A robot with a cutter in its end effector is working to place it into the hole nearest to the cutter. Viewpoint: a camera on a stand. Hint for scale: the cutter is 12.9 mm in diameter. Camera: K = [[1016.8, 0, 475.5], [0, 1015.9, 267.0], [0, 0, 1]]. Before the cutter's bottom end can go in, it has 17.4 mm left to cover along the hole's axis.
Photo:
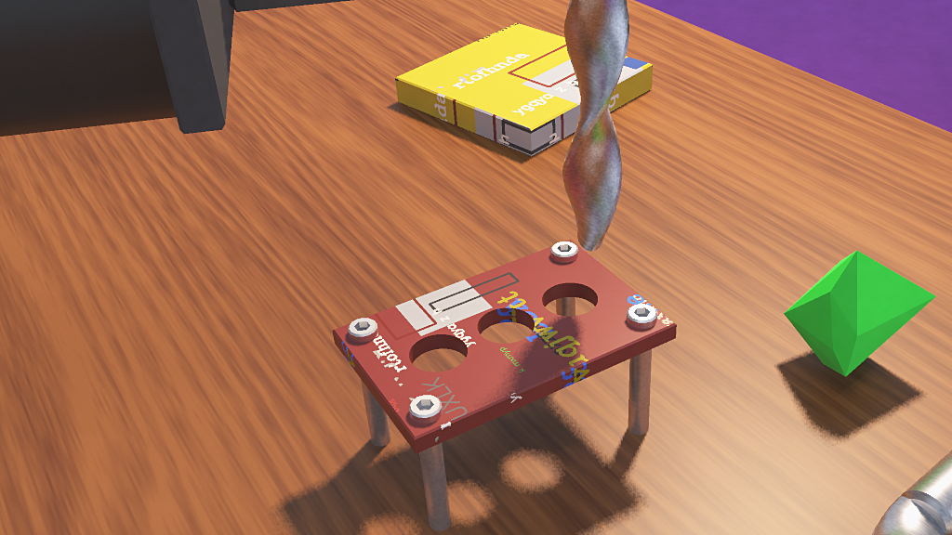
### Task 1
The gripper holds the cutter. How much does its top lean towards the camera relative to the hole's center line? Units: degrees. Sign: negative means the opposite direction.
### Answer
-1.3

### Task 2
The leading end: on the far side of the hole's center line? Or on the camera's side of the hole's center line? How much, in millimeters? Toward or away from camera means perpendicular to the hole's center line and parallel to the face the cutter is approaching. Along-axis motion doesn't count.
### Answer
0 mm
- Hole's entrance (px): [569, 299]
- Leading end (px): [590, 235]
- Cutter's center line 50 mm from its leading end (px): [596, 19]
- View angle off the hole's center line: 53.1°
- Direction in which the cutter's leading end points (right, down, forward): [0.04, 0.83, 0.56]
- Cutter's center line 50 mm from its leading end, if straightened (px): [589, 22]
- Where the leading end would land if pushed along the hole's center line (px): [590, 297]
